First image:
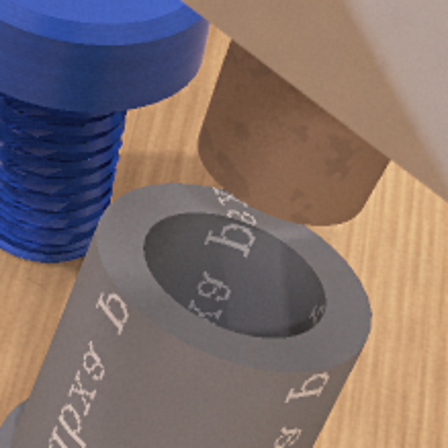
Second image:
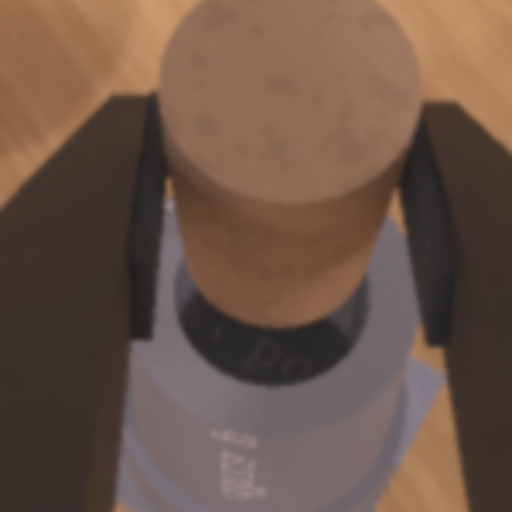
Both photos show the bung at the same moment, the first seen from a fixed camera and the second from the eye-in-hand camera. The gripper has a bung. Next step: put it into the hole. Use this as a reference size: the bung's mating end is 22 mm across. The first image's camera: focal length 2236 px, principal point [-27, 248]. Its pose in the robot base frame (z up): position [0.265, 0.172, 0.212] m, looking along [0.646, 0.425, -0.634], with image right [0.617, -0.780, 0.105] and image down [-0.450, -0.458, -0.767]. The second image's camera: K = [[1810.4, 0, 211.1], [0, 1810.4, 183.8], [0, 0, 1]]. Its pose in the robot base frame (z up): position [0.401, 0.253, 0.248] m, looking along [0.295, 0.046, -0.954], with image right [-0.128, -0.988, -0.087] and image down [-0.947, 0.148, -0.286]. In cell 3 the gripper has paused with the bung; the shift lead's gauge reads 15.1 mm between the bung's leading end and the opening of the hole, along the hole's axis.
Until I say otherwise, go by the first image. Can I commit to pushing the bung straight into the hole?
Yes. It's lined up and straight, so slide it straight in.
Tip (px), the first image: [281, 169]
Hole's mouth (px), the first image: [235, 273]
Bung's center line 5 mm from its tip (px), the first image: [297, 133]
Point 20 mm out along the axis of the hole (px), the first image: [297, 134]
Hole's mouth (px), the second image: [272, 293]
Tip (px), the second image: [276, 238]
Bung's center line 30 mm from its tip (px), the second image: [288, 103]
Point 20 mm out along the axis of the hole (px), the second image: [278, 219]
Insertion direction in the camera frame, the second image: [0.00, 0.43, 0.90]
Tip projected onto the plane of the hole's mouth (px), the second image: [271, 293]
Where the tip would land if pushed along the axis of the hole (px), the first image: [234, 273]
